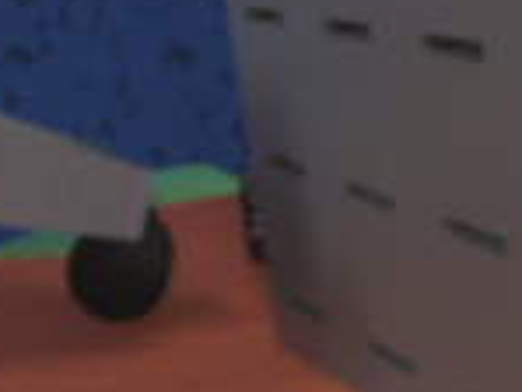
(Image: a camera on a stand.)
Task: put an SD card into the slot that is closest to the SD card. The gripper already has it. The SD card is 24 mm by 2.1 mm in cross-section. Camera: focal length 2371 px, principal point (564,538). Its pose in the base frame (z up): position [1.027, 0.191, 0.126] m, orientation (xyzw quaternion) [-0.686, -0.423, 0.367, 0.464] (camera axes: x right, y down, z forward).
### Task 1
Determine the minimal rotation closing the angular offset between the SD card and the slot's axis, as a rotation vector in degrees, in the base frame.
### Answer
[0, 0, 0]
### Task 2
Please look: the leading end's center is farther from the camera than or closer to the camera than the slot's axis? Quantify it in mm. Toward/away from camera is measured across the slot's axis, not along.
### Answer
Unclear from this view: probably between 8.0 mm closer and 2.0 mm farther. A closer look or another angle would help.
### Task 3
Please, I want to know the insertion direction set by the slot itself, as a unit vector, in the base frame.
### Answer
[0.00, 1.00, 0.00]
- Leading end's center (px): (222,177)
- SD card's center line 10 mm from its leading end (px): (163,186)
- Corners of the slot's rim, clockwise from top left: (265,152), (304,166), (306,181), (267,166)
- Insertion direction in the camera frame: [0.92, -0.21, 0.33]
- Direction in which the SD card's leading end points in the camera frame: [0.92, -0.21, 0.33]
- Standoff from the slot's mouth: 11.0 mm
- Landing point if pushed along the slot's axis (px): (285,166)
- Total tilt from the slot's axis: 0°
